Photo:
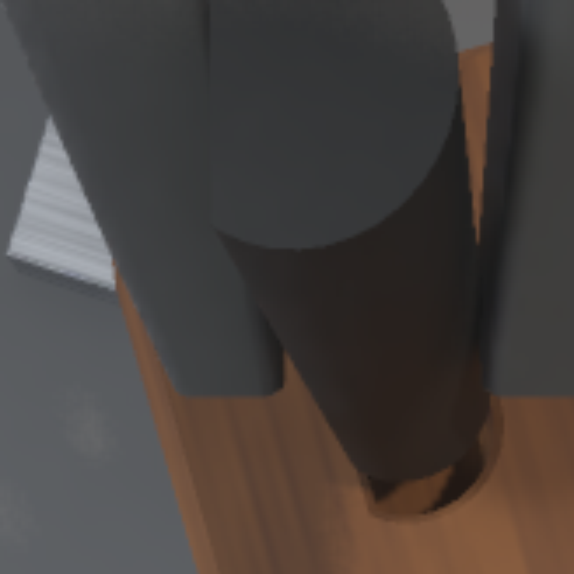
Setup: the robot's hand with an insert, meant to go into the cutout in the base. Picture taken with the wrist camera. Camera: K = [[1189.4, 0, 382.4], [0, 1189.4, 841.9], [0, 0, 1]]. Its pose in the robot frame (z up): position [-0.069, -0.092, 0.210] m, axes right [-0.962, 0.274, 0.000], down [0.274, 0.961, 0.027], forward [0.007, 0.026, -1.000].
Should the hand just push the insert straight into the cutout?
Not yet. Swing the insert's top 7 deg right and 2 deg away from the camera, pivoting on its tip. Twist it 16 deg counterclockwise, as seen from its top. Move the insert 1 mm toward the camera. Then guide it straight in.

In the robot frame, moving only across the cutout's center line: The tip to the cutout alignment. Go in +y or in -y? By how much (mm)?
+y, 1 mm

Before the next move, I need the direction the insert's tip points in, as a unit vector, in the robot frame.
[-0.13, 0.00, -0.99]

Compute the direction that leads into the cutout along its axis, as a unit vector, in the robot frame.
[0.00, 0.00, -1.00]

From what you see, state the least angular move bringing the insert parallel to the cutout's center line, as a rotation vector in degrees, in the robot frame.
[0, -7, 0]
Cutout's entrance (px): [407, 426]
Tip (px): [403, 392]
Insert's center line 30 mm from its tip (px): [317, 138]
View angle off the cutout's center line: 18 deg
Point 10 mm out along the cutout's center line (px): [410, 369]
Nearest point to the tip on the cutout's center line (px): [408, 404]
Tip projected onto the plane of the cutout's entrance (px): [402, 415]
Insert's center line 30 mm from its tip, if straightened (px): [416, 106]
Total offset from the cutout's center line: 1 mm
